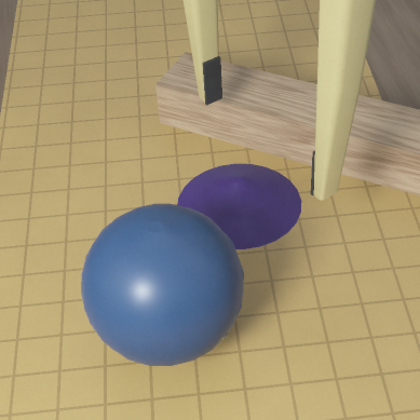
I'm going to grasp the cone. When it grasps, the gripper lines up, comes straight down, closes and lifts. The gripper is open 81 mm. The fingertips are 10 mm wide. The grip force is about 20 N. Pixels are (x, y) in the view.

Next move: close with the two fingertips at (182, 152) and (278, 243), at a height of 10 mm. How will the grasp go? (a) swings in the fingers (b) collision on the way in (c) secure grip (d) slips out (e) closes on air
d
